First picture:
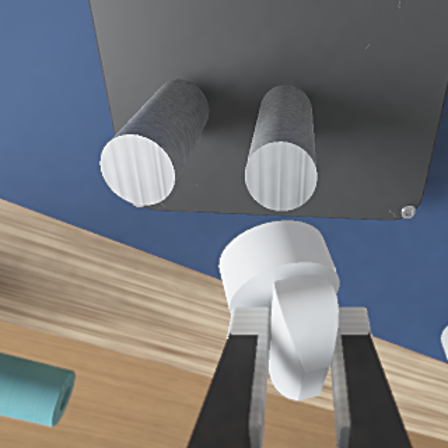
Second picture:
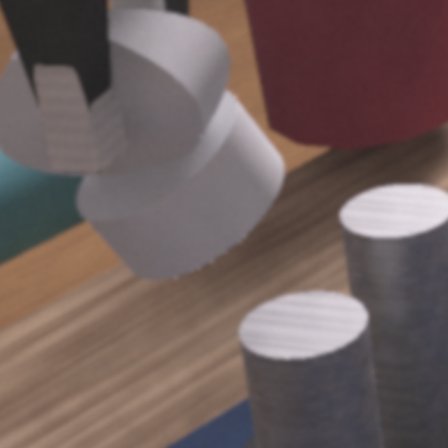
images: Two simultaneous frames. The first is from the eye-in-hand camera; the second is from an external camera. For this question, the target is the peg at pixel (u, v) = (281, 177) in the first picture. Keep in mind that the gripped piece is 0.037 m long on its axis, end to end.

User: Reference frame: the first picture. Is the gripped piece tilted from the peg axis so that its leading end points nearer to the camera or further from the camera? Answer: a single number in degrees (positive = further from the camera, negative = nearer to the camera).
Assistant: -20

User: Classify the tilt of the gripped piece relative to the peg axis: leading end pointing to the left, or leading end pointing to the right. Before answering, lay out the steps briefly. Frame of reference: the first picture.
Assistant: Leading end at x=272, y=257
30 mm back along its center line: x=304, y=357
If it were straight, that would be at x=266, y=331
The difference has a component of 41.3 px to the right
At about 4.48 px/mm, that's 41.3 / 4.48 = 9.2 mm
Its back end leans asin(9.2 / 30) = 18° that way, so its leading end points to the left
Answer: Left

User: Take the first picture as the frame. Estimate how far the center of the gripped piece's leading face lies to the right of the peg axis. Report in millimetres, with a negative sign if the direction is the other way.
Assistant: -0.5

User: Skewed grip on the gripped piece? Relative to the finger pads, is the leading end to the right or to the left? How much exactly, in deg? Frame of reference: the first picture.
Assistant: Left, 16°

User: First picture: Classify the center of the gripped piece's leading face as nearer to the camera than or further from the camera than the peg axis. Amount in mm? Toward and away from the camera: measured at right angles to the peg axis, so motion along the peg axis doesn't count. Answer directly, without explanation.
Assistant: Further, 14.7 mm

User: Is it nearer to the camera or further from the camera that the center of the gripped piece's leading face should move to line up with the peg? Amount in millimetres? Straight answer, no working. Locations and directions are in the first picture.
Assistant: Nearer, 14.7 mm
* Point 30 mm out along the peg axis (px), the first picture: x=276, y=231
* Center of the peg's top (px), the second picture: x=303, y=323
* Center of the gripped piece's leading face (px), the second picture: x=206, y=212
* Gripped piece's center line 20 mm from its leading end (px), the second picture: x=129, y=119
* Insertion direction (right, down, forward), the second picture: [0.06, 0.91, 0.41]
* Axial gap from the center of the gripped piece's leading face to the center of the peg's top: 17.4 mm
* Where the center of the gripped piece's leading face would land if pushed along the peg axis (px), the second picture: x=222, y=310
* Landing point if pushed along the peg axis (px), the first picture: x=275, y=225
